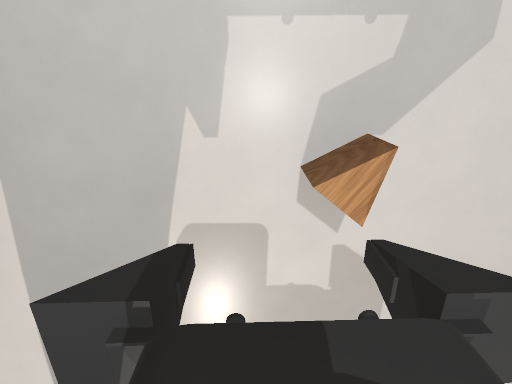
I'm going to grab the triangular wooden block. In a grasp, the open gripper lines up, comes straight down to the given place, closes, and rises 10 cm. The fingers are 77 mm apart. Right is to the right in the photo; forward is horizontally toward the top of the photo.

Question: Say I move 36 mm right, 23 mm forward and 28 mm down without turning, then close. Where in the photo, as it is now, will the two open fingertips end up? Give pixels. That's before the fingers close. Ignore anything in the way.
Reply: (271, 185) and (419, 182)

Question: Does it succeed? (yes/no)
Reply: yes

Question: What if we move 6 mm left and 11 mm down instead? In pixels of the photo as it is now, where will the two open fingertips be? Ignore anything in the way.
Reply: (186, 241) and (344, 238)

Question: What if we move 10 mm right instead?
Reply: (217, 254) and (387, 250)
